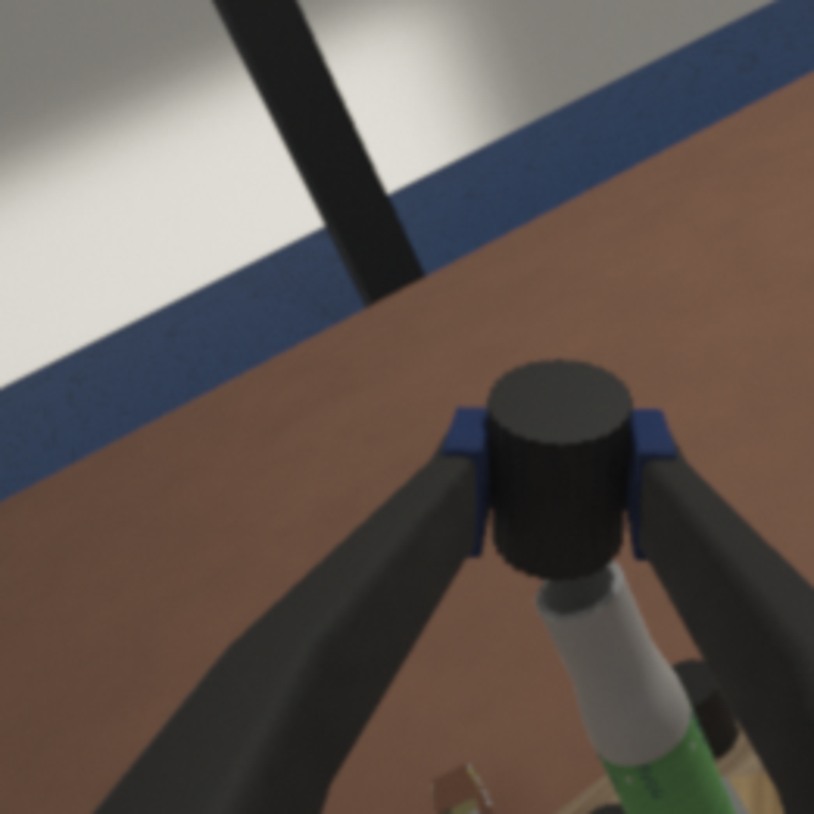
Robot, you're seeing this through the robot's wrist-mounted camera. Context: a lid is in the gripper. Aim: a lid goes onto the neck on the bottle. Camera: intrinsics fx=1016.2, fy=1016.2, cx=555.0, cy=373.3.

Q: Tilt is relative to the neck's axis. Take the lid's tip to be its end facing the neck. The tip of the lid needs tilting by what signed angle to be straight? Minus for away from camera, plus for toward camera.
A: +12°

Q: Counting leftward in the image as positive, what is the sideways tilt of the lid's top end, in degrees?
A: -18°

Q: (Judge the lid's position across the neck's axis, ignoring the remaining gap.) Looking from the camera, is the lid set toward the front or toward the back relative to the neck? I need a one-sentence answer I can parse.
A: It is set toward the back.
